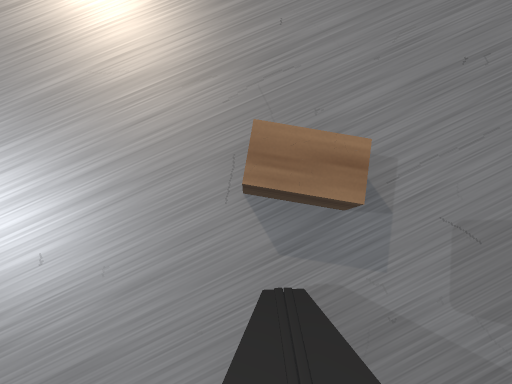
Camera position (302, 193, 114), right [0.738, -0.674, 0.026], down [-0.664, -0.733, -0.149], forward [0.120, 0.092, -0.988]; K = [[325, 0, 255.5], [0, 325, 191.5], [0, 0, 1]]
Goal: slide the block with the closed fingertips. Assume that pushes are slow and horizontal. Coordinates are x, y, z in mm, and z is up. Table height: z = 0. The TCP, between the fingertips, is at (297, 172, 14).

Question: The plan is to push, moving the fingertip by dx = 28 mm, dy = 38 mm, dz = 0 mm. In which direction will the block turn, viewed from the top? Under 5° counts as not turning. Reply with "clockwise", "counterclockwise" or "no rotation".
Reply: clockwise
